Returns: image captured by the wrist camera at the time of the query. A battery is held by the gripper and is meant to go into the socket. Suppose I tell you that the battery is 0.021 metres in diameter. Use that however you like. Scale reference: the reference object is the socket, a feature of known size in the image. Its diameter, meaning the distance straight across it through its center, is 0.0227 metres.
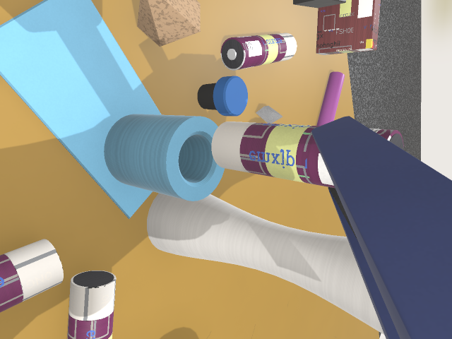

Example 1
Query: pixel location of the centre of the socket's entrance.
(199, 159)

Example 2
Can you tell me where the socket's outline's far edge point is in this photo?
(215, 160)

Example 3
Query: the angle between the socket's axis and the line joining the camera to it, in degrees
46

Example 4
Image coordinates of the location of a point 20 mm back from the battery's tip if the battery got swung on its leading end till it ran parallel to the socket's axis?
(265, 148)

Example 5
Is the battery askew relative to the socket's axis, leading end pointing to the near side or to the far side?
far side

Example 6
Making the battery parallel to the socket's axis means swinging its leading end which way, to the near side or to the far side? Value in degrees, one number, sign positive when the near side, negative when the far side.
3

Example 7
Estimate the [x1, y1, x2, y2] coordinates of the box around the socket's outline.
[180, 134, 215, 183]

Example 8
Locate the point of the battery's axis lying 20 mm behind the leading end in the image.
(263, 149)

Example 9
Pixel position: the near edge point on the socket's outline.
(181, 157)

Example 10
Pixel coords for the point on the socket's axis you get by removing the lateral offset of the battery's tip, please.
(219, 162)

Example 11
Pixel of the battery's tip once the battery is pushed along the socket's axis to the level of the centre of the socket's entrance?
(207, 142)

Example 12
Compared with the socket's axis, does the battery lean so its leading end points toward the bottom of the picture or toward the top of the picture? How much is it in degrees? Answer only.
1° up

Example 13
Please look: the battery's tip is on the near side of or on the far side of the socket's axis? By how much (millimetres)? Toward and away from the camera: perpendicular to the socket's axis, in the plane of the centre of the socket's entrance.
4.0 mm to the far side

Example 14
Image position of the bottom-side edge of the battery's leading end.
(224, 168)

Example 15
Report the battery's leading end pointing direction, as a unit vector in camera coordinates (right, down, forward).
[-0.73, -0.13, 0.67]

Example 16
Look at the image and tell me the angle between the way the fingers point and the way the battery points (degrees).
46

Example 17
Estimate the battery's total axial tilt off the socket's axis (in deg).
3

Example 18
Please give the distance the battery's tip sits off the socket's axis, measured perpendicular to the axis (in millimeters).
9.0
